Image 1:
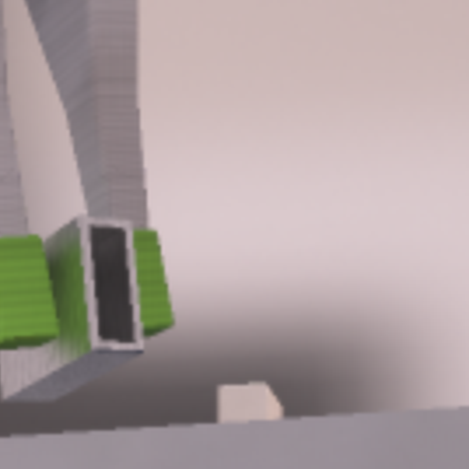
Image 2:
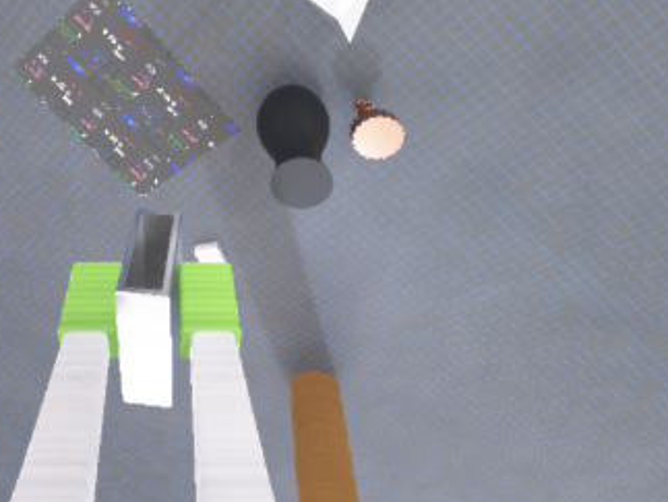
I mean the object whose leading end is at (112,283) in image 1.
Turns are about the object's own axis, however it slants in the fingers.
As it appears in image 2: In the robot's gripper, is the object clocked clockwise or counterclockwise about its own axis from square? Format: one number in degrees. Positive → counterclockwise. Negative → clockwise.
-7
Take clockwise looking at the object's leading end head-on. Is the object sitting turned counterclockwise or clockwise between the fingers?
clockwise
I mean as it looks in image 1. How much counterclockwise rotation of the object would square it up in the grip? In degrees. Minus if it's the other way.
7
